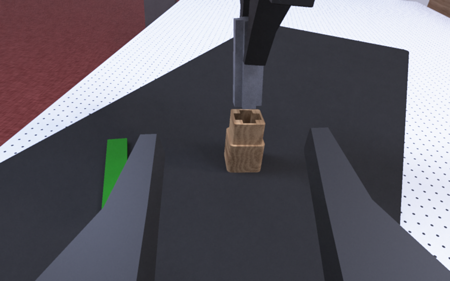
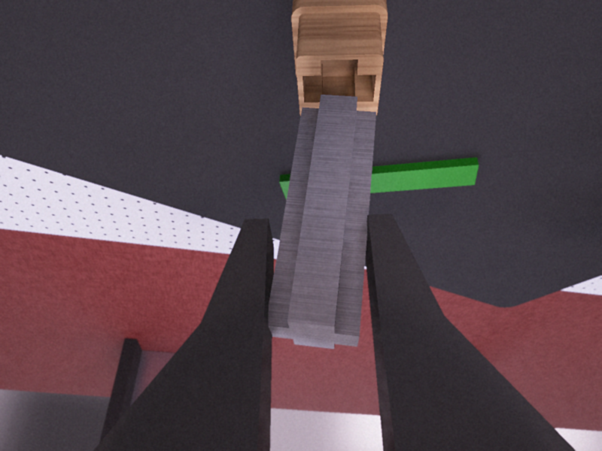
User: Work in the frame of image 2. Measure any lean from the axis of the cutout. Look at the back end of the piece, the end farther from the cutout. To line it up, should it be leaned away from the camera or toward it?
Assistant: Toward it
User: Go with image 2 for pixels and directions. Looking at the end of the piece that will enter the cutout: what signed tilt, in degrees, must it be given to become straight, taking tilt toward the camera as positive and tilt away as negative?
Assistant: -4°
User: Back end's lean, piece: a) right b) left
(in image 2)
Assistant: b
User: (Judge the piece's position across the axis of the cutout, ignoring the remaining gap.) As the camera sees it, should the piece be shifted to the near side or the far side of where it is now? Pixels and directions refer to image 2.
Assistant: the near side
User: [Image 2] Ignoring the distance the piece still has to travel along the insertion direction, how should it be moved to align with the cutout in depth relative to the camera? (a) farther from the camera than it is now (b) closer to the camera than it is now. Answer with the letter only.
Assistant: b
